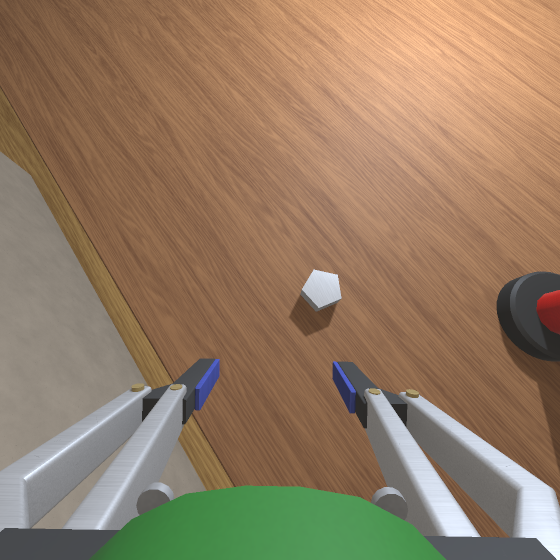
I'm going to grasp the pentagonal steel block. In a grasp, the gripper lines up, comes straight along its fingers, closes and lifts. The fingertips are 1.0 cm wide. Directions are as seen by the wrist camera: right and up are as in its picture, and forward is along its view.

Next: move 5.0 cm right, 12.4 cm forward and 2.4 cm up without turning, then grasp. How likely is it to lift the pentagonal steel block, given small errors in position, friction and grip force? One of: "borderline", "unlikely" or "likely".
unlikely

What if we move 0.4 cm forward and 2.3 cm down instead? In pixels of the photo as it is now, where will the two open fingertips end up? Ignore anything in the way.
(221, 405) and (330, 408)

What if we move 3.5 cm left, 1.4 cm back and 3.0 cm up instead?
(144, 317) and (269, 320)
